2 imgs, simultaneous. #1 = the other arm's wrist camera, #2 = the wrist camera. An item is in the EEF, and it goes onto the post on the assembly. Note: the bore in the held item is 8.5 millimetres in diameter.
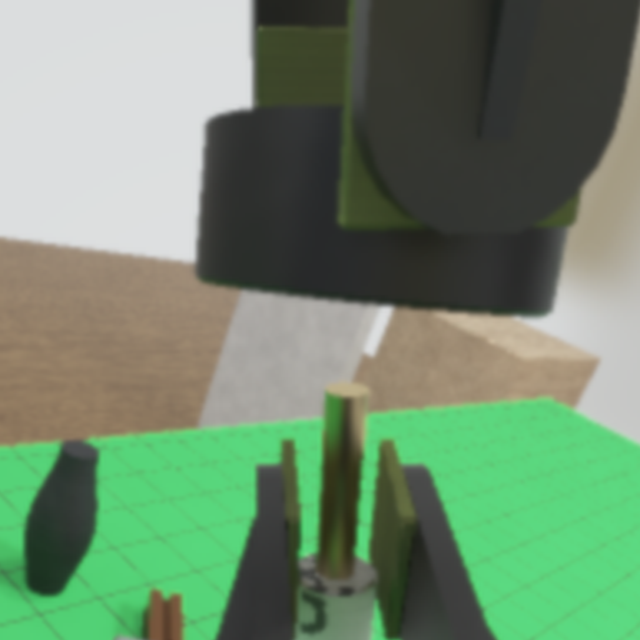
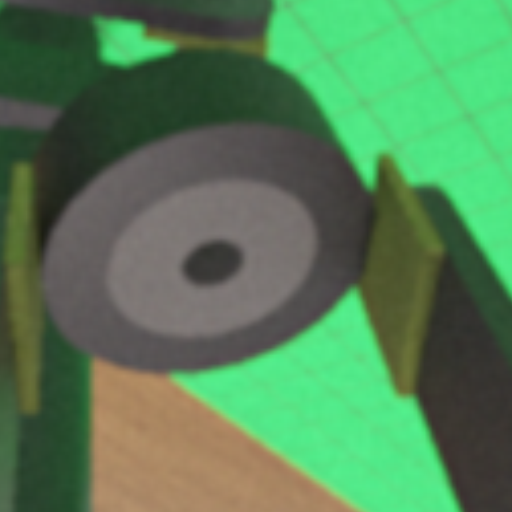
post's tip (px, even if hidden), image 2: (233,127)
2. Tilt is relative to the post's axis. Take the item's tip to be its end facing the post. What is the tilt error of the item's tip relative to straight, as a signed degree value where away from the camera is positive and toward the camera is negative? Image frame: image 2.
-8°
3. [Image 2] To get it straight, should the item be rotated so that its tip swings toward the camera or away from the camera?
Away from the camera
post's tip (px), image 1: (346,389)
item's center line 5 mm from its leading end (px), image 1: (373,257)
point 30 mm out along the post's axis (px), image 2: (262,238)
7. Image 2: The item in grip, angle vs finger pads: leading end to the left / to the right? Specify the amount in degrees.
8 deg left
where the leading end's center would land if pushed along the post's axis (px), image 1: (359,411)
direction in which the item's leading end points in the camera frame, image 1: [-0.09, 0.96, 0.25]
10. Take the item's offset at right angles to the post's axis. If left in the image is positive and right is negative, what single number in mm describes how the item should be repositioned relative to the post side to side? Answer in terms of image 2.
-9 mm
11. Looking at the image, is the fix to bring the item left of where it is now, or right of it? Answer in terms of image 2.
The fix is to bring it right.
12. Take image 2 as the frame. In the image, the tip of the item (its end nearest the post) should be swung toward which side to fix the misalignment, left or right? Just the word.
right
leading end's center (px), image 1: (368,297)
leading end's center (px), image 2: (181,176)
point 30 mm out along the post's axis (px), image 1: (361,174)
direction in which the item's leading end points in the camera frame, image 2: [-0.17, -0.62, 0.76]
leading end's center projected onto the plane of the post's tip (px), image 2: (173,123)
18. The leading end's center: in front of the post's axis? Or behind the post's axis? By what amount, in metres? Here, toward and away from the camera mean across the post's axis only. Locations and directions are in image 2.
0.003 m in front
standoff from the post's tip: 0.016 m
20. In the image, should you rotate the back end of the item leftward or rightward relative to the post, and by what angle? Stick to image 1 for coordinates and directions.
Leftward, 3°
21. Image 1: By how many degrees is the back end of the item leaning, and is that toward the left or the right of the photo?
3°, toward the right.
